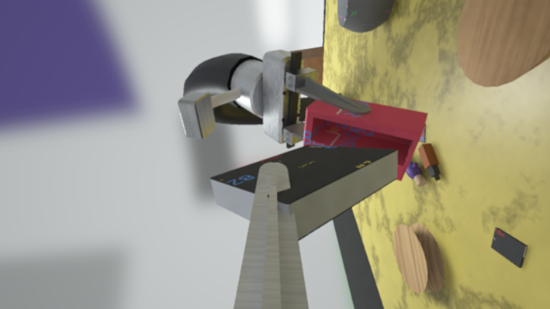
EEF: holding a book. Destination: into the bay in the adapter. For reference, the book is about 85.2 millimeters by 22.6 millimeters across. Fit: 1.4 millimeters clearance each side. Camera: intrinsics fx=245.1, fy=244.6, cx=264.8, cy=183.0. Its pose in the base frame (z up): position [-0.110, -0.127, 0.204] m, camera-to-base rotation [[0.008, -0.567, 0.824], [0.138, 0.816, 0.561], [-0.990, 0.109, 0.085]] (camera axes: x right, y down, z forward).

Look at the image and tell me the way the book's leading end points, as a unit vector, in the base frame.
[0.63, 0.16, -0.76]

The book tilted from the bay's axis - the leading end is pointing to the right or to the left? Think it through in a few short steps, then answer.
Leading end at (346, 159)
50 mm back along its center line: (306, 176)
If it were straight, that would be at (324, 192)
The difference has a component of 22.2 px to the left
At about 1.35 px/mm, that's 22.2 / 1.35 = 16.4 mm
Its rear end leans asin(16.4 / 50) = 19° that way, so its leading end points to the right
Answer: right

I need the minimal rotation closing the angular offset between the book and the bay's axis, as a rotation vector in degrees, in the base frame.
[-5, -18, -8]

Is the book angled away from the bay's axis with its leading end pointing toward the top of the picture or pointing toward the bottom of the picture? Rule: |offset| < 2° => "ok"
down

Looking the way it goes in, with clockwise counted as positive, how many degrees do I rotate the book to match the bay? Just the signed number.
+20

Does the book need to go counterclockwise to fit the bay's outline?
No

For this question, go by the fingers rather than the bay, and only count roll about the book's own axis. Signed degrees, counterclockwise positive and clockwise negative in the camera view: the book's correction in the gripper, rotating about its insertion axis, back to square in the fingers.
-21°

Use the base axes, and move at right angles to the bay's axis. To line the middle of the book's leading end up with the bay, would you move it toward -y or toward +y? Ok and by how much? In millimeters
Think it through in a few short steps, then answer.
Move to the right ≈ -0.5 mm, along [-0.52, 0.16, -0.84]
Move toward the bottom of the picture ≈ -5.1 mm, along [0.09, 0.99, 0.14]
y: -0.5 × 0.16 + -5.1 × 0.99 = -5.1 mm
Answer: 5.1 mm -y

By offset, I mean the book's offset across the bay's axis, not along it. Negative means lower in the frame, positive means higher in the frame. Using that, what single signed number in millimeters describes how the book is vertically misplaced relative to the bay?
-5.1 mm

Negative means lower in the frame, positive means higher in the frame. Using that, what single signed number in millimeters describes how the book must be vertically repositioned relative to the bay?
+5.1 mm
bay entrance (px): (356, 140)
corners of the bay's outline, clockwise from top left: (313, 117), (414, 140), (403, 166), (310, 140)
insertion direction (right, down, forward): [0.53, -0.54, 0.65]
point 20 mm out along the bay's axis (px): (349, 150)
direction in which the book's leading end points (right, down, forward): [0.78, -0.32, 0.55]
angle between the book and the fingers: 50°
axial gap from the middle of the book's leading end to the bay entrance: 27.4 mm
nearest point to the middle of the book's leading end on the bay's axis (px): (346, 154)
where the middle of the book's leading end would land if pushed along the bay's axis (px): (355, 145)
